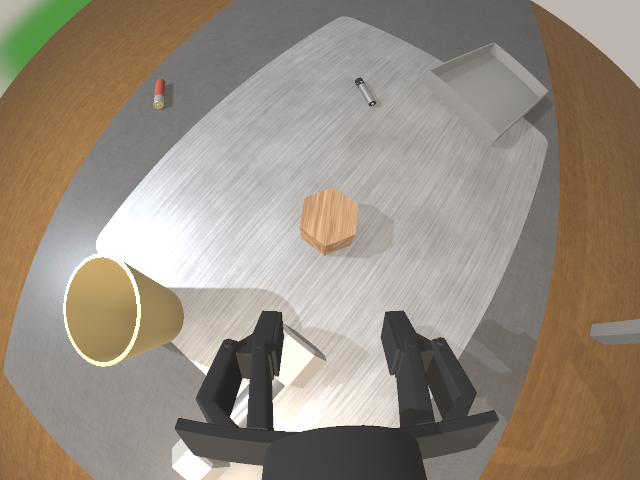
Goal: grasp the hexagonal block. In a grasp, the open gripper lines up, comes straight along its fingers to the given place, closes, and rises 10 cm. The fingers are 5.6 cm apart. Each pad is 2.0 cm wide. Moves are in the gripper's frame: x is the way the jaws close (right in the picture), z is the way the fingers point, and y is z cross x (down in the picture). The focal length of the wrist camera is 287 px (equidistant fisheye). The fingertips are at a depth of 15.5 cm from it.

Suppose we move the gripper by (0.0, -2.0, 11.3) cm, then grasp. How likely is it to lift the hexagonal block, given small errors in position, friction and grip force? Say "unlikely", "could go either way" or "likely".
likely

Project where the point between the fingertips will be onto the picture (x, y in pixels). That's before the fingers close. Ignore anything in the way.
(327, 220)

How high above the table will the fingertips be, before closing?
2.6 cm

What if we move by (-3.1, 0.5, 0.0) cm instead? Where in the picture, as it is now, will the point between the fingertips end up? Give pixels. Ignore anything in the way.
(278, 331)

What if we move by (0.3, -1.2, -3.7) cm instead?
(345, 360)

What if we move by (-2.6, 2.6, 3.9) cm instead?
(292, 316)

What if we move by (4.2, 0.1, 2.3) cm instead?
(397, 302)
